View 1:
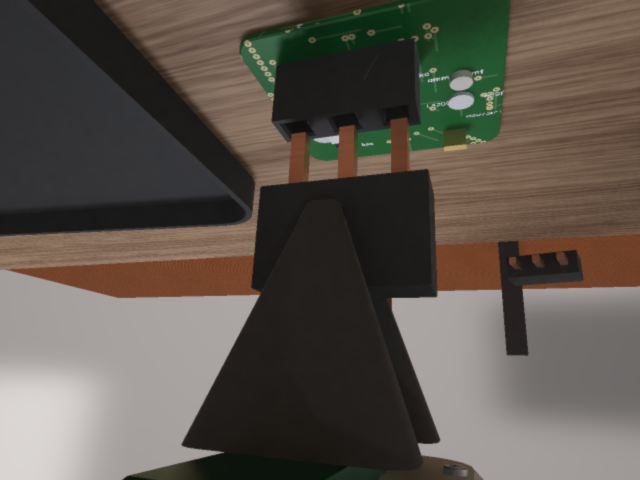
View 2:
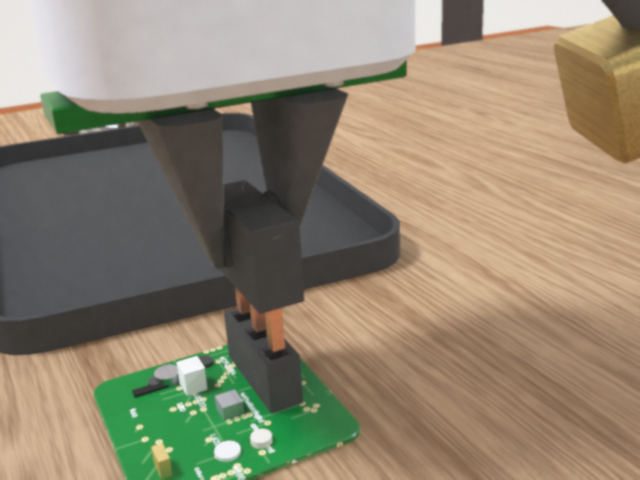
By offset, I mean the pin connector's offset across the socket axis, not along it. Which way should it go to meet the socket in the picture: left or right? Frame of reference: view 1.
Left
